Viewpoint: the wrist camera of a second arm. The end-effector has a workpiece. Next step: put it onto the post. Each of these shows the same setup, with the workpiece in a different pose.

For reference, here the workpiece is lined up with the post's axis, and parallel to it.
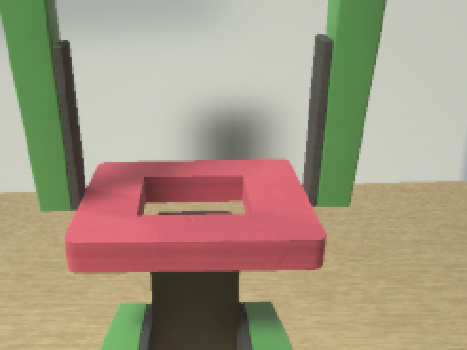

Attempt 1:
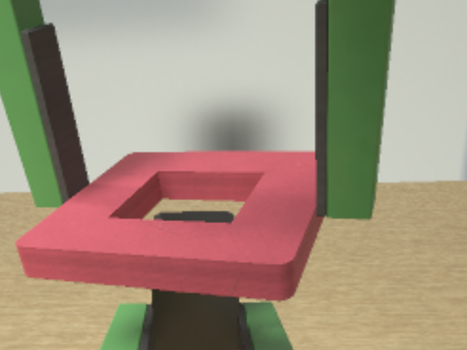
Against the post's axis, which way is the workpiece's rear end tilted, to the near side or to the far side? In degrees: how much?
Near side, 1 deg
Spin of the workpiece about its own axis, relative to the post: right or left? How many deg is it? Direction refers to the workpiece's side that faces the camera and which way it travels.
Left, 20 deg
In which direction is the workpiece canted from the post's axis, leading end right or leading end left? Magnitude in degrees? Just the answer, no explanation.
Right, 6 deg
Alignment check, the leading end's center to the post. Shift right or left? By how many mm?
Right, 0.2 mm
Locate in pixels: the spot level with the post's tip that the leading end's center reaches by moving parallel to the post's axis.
(194, 255)
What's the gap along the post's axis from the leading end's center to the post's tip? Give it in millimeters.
8.0 mm

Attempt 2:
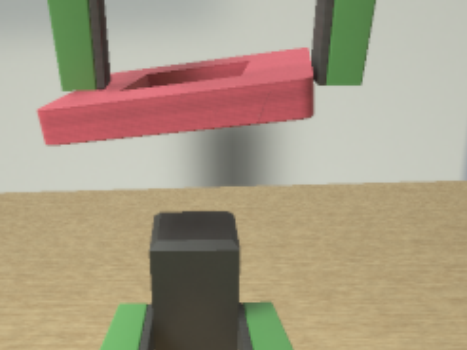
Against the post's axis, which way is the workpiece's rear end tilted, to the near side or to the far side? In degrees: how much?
Far side, 3 deg
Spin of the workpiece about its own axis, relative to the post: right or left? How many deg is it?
Left, 9 deg
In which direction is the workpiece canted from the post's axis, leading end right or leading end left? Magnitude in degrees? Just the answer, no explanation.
Right, 7 deg
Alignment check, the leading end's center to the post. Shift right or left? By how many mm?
0.0 mm
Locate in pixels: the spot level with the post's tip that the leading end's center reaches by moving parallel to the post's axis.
(194, 217)
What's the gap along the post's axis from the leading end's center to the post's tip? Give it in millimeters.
28.9 mm

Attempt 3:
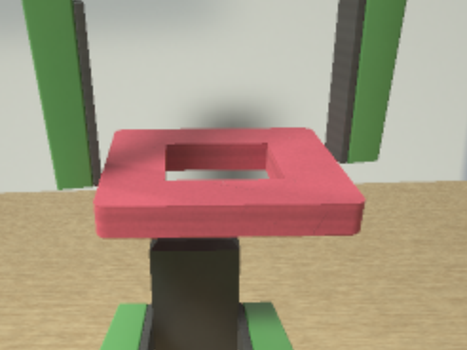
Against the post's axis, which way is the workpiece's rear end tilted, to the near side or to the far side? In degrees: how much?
Near side, 1 deg
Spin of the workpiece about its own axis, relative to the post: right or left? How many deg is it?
Right, 2 deg
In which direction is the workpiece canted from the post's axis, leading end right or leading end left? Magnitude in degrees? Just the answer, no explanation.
Left, 1 deg
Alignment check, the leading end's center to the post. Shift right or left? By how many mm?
Left, 6.5 mm
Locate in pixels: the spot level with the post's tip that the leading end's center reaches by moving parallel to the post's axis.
(219, 224)
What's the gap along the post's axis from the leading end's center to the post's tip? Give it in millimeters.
9.9 mm

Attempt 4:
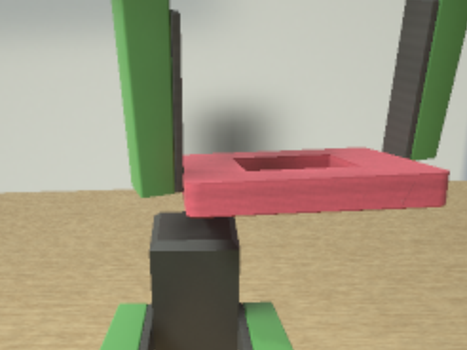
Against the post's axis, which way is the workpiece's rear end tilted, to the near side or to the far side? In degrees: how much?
Far side, 11 deg
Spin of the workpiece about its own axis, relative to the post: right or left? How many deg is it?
Right, 3 deg
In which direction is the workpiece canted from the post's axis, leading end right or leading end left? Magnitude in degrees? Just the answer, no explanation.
Right, 2 deg
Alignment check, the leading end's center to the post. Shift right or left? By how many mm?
Left, 24.8 mm
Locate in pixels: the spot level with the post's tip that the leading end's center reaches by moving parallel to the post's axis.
(288, 218)
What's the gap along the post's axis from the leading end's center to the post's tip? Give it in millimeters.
7.6 mm

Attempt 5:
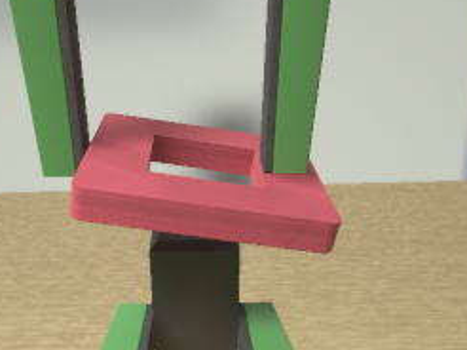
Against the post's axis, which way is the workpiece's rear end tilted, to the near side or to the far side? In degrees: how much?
Near side, 2 deg
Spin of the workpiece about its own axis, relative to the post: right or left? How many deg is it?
0 deg
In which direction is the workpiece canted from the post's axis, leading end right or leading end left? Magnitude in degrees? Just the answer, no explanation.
Left, 9 deg
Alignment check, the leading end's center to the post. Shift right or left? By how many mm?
Left, 1.9 mm
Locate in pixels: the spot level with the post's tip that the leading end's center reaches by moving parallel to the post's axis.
(201, 225)
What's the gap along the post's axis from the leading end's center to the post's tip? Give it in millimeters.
10.4 mm

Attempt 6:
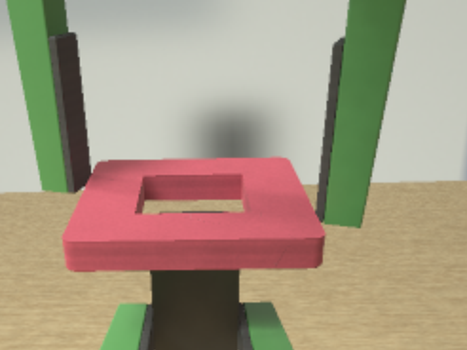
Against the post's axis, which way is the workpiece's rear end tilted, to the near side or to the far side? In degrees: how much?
0 deg
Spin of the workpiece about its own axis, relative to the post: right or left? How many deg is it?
0 deg
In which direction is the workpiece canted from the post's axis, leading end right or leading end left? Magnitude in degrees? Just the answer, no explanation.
0 deg
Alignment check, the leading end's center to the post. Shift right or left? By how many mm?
Right, 0.3 mm
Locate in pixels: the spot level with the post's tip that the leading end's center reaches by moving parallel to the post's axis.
(193, 225)
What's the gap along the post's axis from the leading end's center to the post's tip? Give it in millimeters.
1.7 mm

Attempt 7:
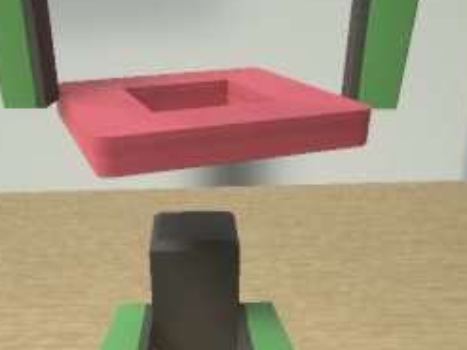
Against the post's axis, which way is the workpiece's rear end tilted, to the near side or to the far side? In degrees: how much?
0 deg
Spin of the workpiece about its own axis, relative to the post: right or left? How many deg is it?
Right, 19 deg
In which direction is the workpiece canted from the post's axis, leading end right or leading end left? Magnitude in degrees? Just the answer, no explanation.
0 deg
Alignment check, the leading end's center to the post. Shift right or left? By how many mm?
Left, 0.5 mm
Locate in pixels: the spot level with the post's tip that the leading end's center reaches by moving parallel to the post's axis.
(196, 231)
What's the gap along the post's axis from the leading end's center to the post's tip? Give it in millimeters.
26.3 mm
